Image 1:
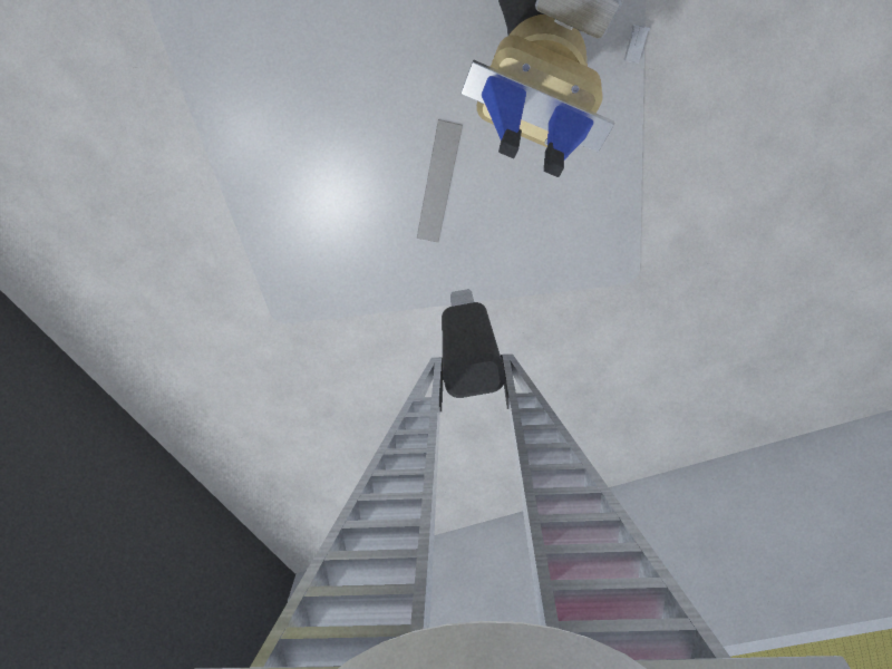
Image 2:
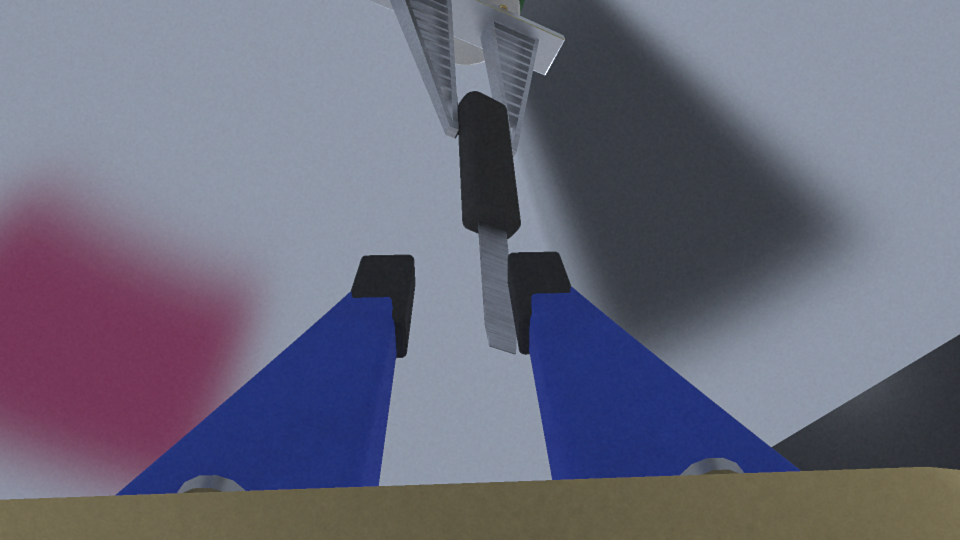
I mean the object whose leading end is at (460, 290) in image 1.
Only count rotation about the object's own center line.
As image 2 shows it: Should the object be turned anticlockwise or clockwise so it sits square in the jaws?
Anticlockwise
